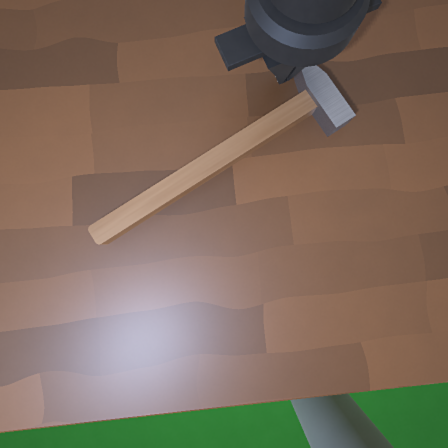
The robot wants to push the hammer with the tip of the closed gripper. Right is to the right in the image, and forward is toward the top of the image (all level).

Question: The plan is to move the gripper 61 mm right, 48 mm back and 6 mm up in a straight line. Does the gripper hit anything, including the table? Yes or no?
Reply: Yes
